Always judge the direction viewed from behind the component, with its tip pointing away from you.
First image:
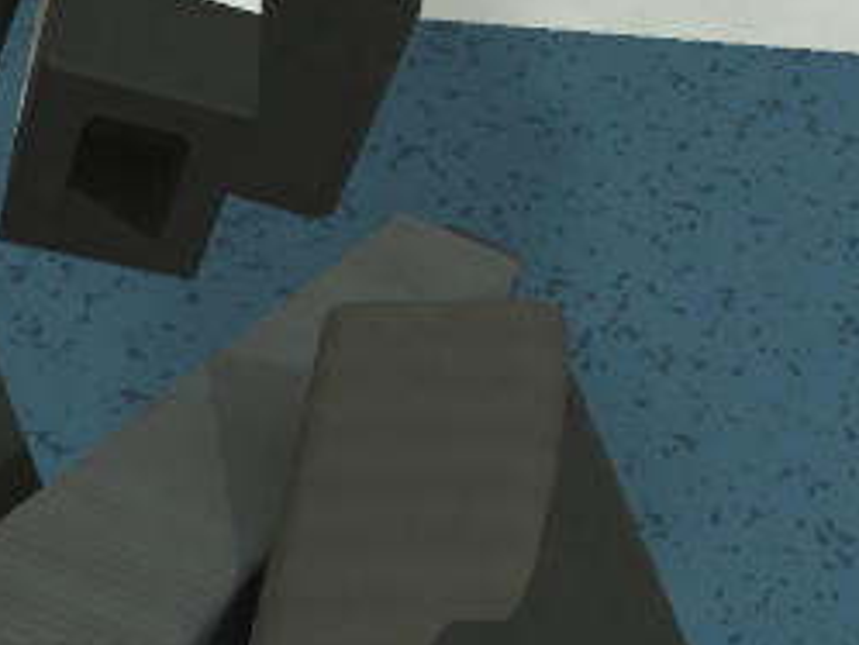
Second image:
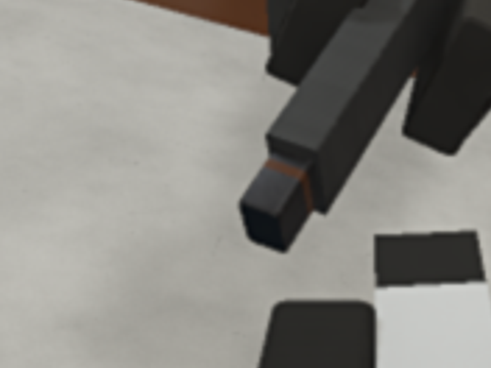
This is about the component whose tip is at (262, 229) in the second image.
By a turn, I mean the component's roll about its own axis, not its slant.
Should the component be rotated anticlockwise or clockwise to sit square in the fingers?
Anticlockwise
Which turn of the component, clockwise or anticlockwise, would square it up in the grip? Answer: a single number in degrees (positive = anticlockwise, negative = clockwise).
23
